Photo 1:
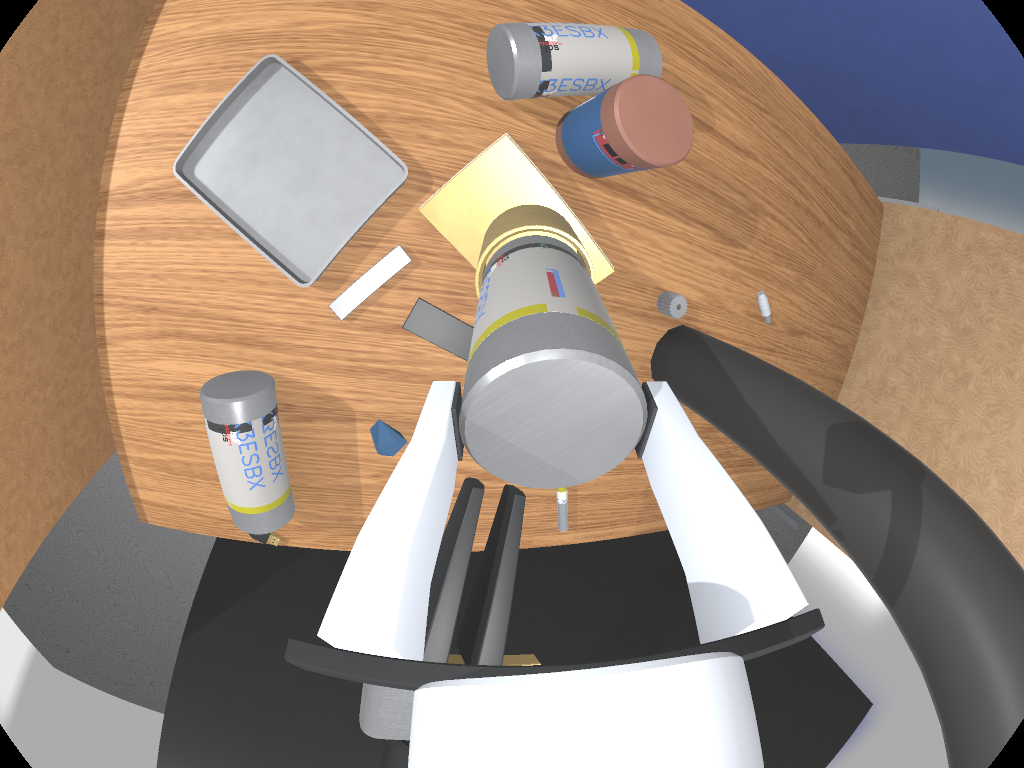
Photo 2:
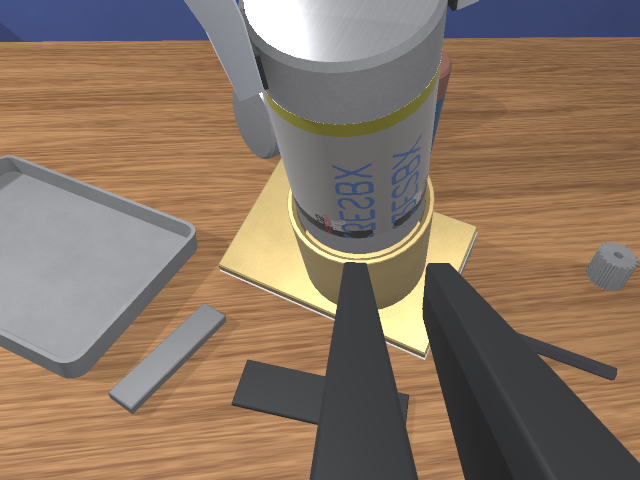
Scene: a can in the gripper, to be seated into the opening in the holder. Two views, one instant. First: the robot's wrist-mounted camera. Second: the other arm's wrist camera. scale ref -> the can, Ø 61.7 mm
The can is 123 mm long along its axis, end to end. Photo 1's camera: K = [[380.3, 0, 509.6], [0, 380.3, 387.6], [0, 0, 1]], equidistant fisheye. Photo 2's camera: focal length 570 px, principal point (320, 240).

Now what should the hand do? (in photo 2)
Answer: It's lined up and straight, so guide it straight in.
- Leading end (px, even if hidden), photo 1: (535, 284)
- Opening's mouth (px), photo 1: (535, 283)
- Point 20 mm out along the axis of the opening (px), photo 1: (537, 297)
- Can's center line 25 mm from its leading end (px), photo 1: (538, 302)
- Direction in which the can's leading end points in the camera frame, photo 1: [0.00, -0.62, 0.79]
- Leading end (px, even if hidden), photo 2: (360, 197)
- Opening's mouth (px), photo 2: (359, 197)
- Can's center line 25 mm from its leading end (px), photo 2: (357, 169)
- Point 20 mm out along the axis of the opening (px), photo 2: (357, 174)
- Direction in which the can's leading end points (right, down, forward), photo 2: [0.11, 0.43, 0.89]
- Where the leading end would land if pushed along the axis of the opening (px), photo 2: (360, 197)
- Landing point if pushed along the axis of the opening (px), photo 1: (535, 284)
